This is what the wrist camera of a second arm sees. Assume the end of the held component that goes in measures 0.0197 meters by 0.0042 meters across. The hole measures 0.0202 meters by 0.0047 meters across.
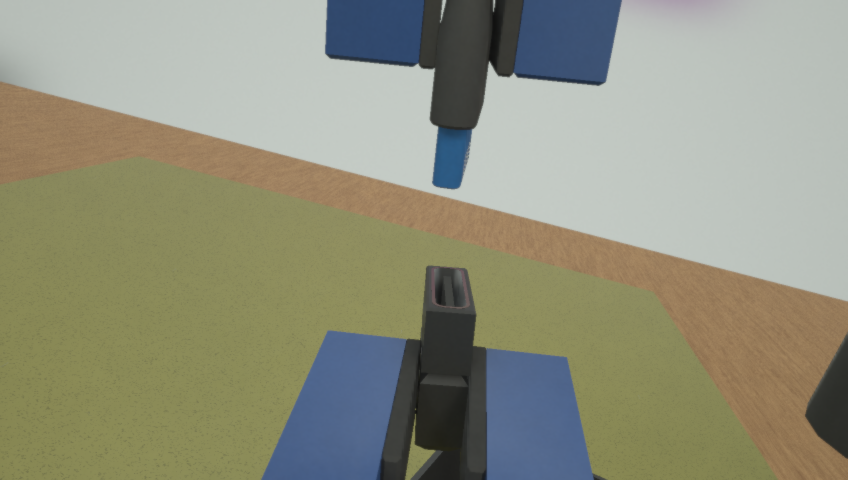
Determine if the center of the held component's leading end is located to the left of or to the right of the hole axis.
left

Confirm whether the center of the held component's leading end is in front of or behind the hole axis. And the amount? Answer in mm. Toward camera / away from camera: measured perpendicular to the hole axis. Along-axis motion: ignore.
3 mm behind

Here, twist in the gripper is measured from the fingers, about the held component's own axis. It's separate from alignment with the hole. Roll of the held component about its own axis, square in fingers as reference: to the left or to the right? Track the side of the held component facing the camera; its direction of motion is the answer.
left

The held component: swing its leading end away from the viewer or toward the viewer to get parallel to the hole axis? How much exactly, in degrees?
8.1° toward

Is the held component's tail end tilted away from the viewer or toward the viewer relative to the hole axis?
toward

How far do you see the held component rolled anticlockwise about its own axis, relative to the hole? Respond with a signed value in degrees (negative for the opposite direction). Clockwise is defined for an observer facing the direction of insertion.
-6.8

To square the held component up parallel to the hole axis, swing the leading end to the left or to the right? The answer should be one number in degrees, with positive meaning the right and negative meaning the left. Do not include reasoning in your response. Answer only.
1.4

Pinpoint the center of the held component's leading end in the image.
x=451, y=170

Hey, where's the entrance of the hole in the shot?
x=449, y=285

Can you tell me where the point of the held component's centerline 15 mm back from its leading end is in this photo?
x=462, y=75

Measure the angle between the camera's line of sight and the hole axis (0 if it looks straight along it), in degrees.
72.3

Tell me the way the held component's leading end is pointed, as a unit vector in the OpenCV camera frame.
[-0.10, 0.92, 0.38]

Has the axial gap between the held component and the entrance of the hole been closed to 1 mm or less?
no

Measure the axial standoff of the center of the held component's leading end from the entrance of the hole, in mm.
18

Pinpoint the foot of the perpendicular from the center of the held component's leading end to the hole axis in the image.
x=459, y=174

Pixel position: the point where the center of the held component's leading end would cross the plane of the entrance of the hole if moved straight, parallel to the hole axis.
x=441, y=280
